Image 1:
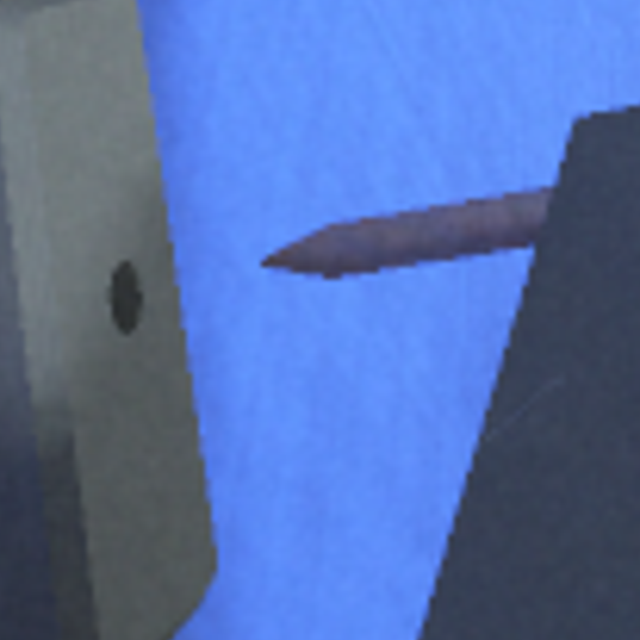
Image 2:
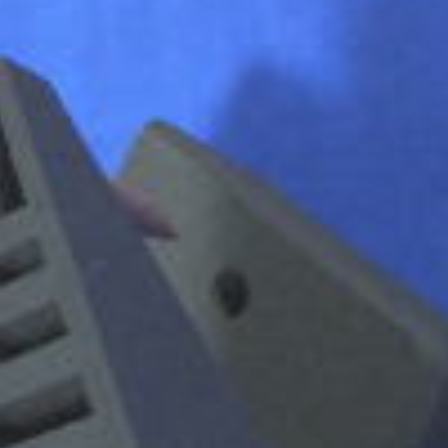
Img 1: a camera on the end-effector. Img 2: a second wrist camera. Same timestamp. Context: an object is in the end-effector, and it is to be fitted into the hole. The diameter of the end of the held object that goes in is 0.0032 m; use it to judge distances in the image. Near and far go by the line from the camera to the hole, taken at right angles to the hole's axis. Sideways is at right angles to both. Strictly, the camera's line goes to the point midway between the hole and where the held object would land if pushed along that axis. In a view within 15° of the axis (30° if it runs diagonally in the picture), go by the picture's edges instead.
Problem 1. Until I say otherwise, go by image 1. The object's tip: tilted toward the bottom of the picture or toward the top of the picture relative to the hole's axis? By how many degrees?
0 deg
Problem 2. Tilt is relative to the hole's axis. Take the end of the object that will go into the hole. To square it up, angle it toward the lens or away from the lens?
Away from the lens
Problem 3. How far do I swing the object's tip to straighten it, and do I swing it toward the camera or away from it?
2°, away from the camera
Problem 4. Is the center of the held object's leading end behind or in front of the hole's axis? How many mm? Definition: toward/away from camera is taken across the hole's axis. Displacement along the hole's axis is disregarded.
2.1 mm behind
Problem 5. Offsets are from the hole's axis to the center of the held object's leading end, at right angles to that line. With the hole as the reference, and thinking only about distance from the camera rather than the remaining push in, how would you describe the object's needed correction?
Closer to the camera
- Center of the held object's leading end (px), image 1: [261, 263]
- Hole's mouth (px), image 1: [126, 297]
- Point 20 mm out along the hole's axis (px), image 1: [409, 247]
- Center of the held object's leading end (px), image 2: [177, 237]
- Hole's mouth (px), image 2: [229, 292]
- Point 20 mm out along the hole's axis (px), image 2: [86, 219]
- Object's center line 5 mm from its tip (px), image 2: [143, 217]
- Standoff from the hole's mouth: 8.9 mm
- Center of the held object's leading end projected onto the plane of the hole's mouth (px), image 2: [238, 269]
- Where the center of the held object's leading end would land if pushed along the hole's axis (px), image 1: [140, 284]
